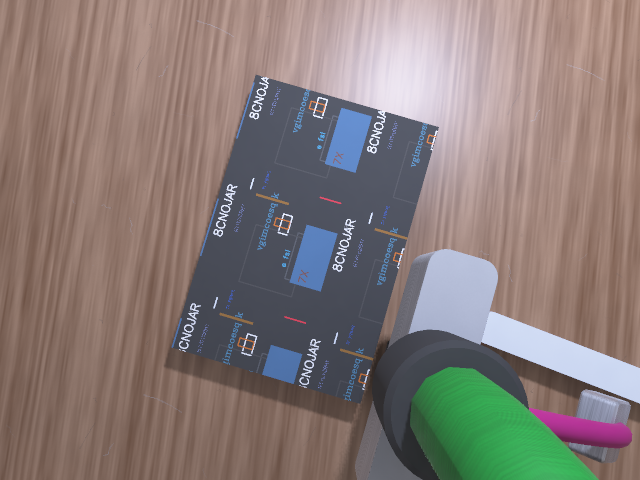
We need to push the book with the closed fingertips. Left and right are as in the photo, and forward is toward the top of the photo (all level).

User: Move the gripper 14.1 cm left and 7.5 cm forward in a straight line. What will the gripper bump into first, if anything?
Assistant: The book
